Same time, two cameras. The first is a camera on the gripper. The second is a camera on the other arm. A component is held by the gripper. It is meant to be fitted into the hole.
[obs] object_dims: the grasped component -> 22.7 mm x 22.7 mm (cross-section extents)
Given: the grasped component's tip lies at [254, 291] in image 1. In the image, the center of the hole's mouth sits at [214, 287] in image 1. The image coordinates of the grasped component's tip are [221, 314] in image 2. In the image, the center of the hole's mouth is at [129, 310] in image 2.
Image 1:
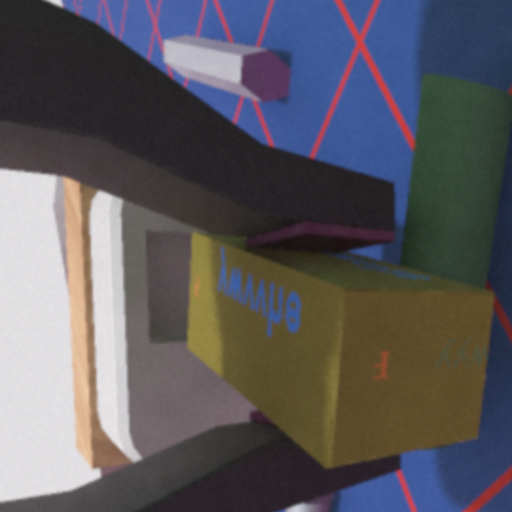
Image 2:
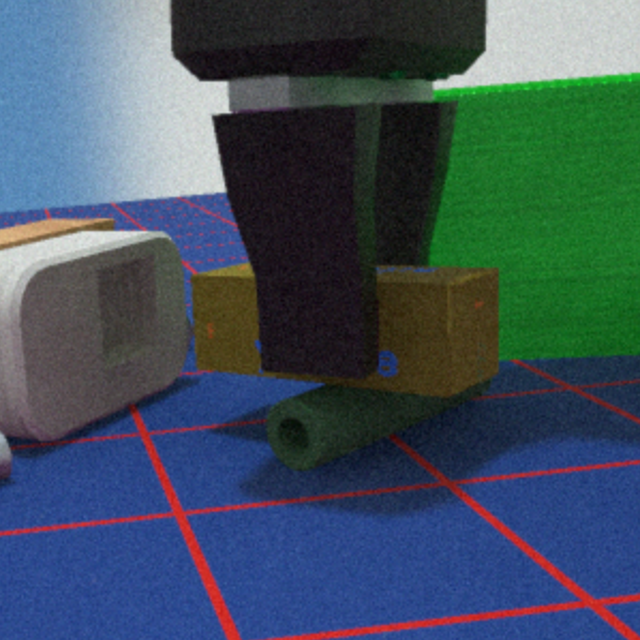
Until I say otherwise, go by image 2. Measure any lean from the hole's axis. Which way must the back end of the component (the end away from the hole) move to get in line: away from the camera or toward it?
Away from the camera
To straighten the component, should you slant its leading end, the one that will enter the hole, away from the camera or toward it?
toward
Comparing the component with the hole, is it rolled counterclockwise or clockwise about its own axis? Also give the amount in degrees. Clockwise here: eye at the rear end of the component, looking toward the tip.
clockwise, 2°
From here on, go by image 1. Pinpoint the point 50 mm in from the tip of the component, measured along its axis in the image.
[368, 347]
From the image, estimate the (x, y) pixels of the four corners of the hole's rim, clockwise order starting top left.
[145, 229], [271, 237], [272, 336], [149, 343]
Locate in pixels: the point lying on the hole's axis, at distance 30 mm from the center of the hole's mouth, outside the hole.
[261, 293]
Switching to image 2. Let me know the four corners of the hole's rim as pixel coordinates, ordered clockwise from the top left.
[96, 270], [153, 254], [160, 347], [105, 369]
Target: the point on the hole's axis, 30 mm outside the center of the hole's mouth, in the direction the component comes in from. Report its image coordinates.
[230, 316]
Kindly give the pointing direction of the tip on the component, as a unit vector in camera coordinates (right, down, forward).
[-0.72, -0.09, 0.68]
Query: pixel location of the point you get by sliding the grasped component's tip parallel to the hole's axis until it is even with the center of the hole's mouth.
[130, 309]
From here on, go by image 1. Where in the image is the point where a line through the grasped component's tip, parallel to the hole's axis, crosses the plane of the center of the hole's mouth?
[213, 286]
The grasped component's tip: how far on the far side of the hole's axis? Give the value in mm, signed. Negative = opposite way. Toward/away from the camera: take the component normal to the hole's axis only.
-0.2
